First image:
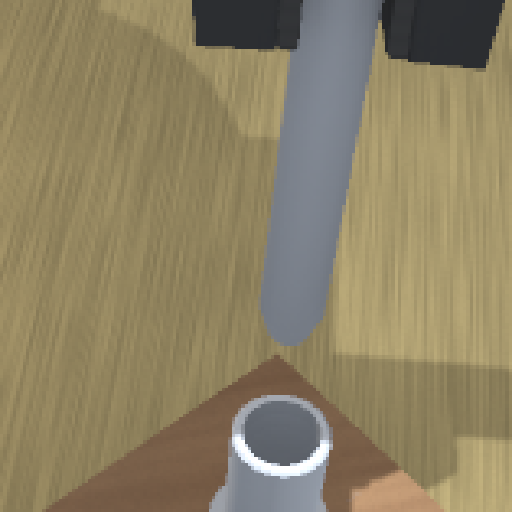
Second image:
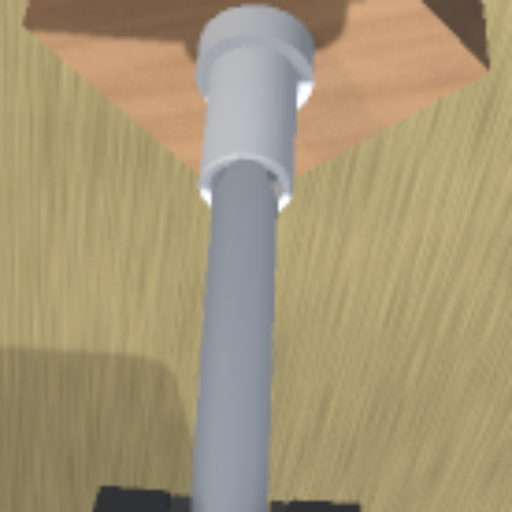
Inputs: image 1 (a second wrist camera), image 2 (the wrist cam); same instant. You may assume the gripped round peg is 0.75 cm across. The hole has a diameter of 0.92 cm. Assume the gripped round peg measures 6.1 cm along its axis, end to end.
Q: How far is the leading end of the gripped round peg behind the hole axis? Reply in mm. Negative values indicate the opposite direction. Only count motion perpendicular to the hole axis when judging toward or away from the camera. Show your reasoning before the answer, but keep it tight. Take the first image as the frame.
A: The first image: tip at (288, 330), hole at (282, 432)
The second image: tip at (246, 173), hole at (245, 189)
Let g be the gap along the axis, d the offset away from the first image's camera, and s the offset to the right in the first image
s ≈ -1.0 mm
In the first image it looks 11.9 mm out along the axis: 0.57 g + 0.82 d = 11.9
In the second image it looks -1.9 mm out along the axis: 0.73 g - 0.68 d + 0.06 s = -1.9
Solving: g = 6.7 mm, d = 9.9 mm
Answer: 9.9

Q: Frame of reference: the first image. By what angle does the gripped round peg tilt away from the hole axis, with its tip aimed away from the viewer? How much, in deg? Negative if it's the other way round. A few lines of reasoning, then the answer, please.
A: Tip at (288, 330)
30 mm back along its center line: (317, 144)
If it were straight, that would be at (313, 140)
The difference has a component of 2.5 px toward the viewer
At about 6.74 px/mm, that's 2.5 / 6.74 = 0.4 mm
Its rear end leans asin(0.4 / 30) = 1° that way, so its tip points away from the viewer
Answer: 1
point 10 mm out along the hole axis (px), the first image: (289, 381)
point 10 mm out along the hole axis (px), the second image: (241, 250)
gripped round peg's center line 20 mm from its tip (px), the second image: (238, 309)
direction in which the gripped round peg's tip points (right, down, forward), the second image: [-0.01, -0.62, 0.78]
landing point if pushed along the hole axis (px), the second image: (249, 132)
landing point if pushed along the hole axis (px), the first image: (283, 365)
